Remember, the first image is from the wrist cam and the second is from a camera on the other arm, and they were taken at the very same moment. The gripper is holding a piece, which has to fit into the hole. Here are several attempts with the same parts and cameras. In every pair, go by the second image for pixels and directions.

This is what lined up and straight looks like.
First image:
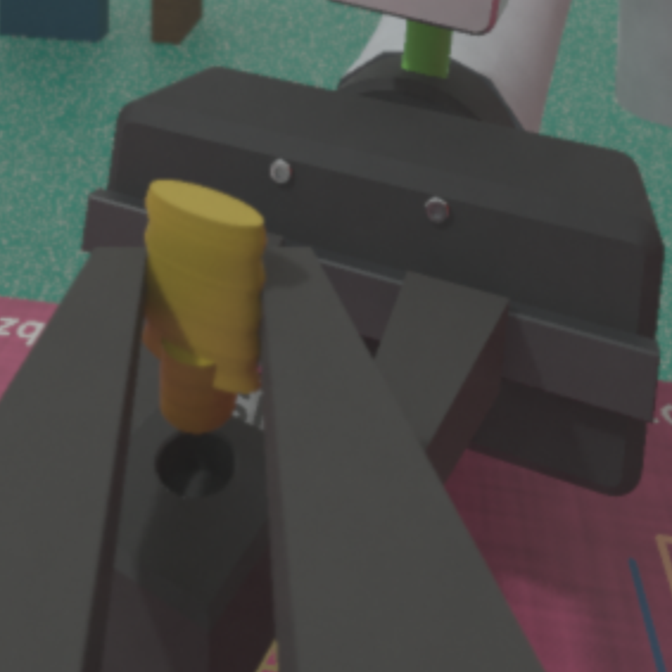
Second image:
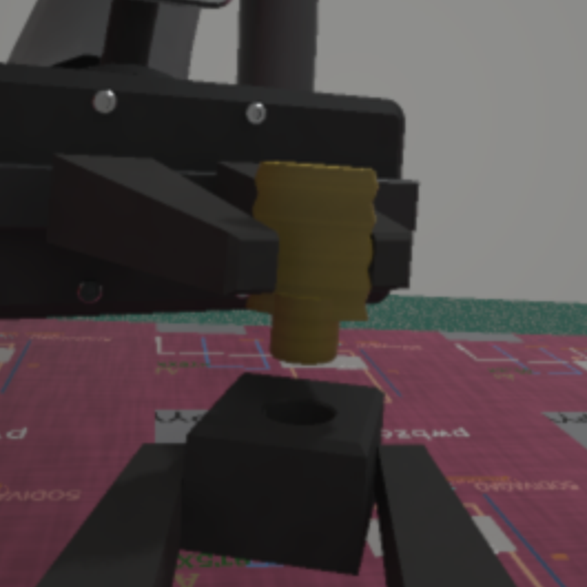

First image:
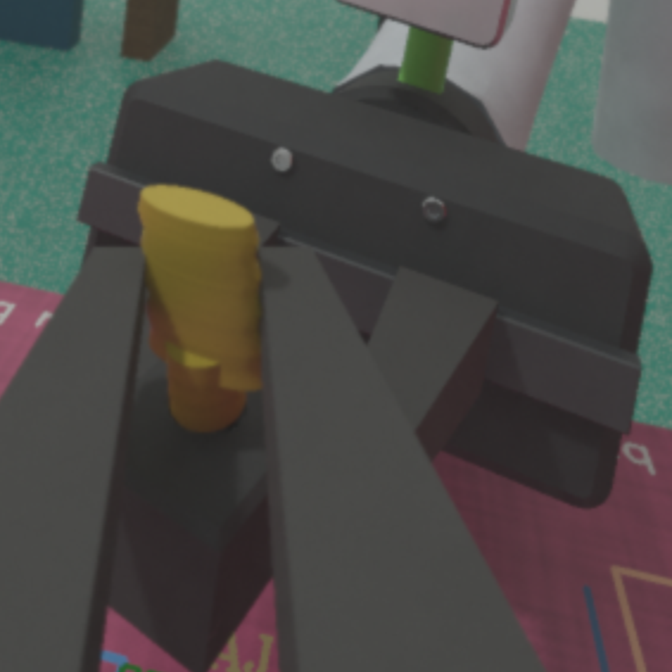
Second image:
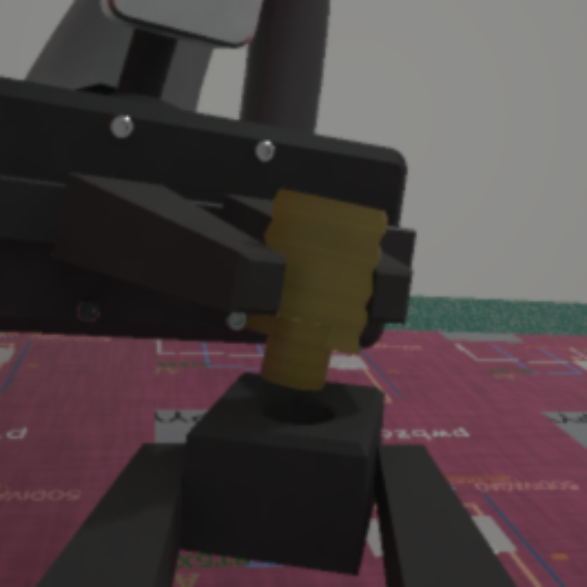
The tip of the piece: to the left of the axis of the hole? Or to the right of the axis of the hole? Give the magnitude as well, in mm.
Left, 1.4 mm

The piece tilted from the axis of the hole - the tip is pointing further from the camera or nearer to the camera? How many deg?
Nearer, 7.6 deg

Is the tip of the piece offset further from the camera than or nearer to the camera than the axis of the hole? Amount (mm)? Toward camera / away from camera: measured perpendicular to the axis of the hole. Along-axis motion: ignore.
Further, 3.3 mm

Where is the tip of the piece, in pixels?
(291,381)

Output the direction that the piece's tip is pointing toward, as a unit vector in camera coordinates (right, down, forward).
[-0.22, 0.96, -0.15]

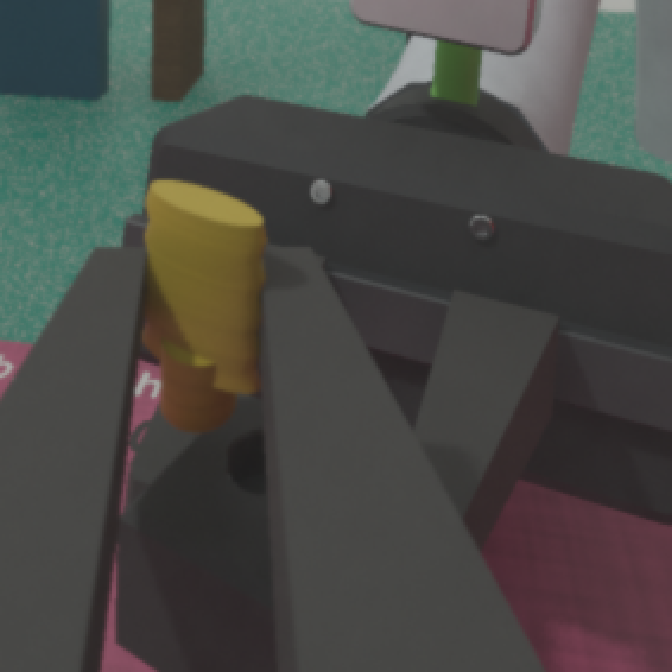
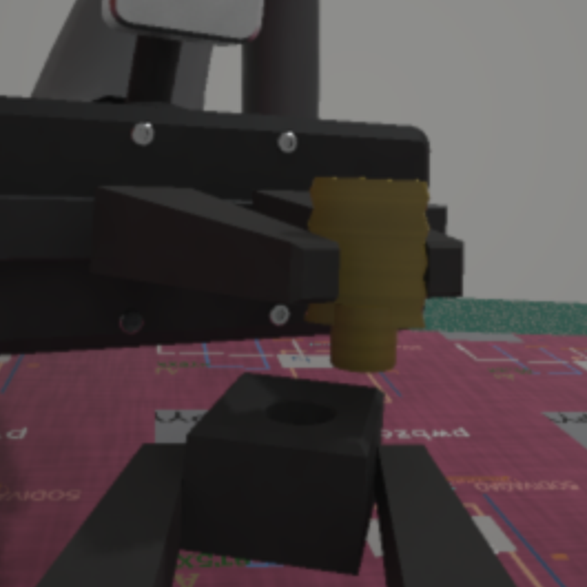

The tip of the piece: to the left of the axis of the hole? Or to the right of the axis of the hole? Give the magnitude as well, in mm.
Right, 8.5 mm

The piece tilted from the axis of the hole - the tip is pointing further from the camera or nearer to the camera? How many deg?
Nearer, 3.2 deg

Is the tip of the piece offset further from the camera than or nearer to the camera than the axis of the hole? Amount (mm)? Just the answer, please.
Further, 2.5 mm

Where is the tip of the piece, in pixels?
(362,365)

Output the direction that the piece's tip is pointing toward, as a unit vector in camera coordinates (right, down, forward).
[-0.04, 1.00, -0.07]

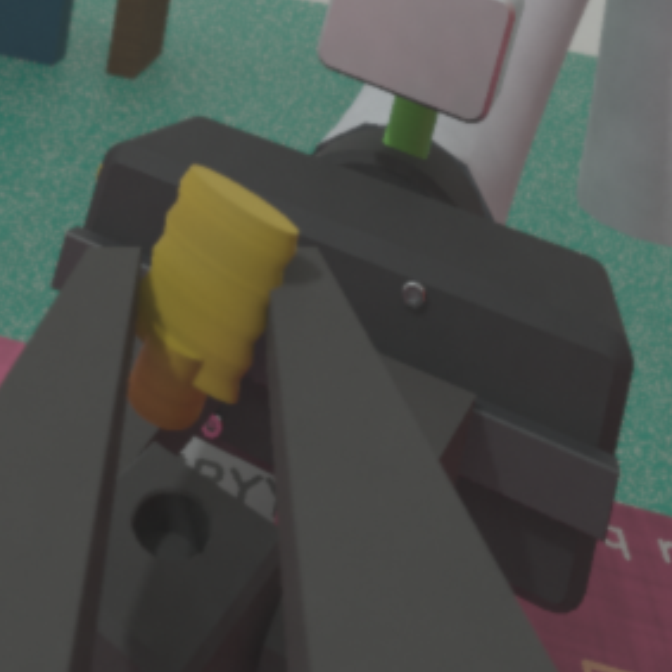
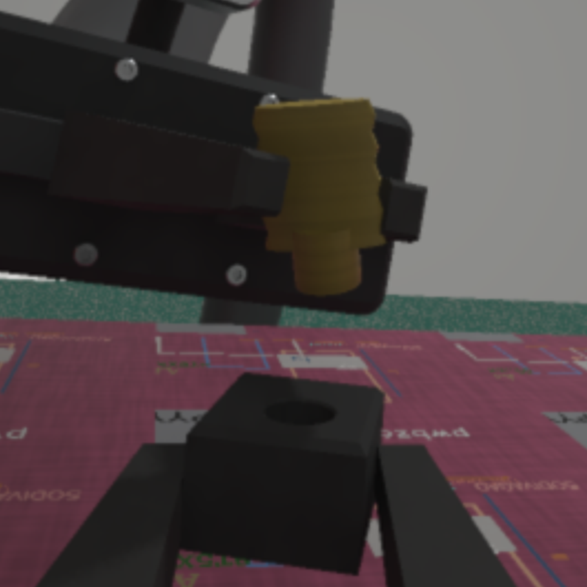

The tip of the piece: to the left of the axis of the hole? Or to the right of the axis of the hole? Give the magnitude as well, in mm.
Right, 2.9 mm

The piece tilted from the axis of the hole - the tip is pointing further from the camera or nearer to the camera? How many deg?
Further, 8.7 deg

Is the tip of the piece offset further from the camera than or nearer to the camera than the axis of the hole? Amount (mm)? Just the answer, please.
Further, 3.8 mm

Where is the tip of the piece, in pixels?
(328,283)

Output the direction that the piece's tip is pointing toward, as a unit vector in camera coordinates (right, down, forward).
[0.08, 0.99, 0.14]

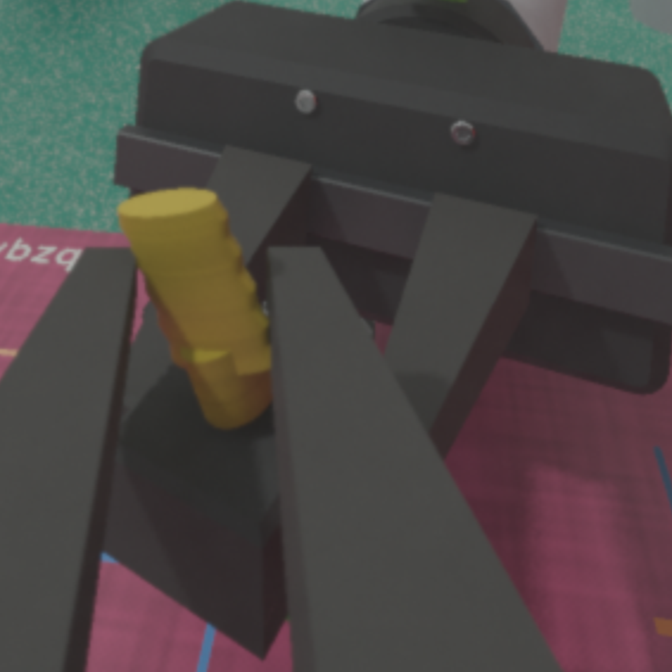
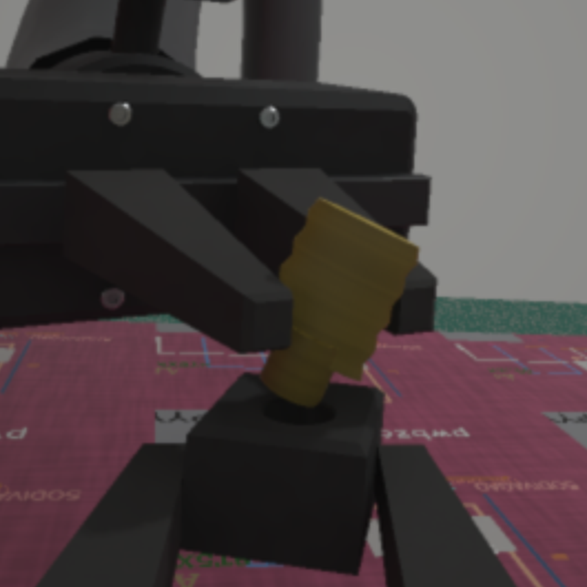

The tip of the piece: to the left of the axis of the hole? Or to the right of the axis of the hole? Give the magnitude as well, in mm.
Left, 1.7 mm

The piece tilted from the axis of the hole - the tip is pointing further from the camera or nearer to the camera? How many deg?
Nearer, 0.2 deg

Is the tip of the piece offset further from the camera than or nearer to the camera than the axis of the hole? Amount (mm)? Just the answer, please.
Further, 3.3 mm

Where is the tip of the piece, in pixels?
(289,389)

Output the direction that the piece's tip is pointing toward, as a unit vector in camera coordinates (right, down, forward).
[-0.43, 0.90, -0.04]
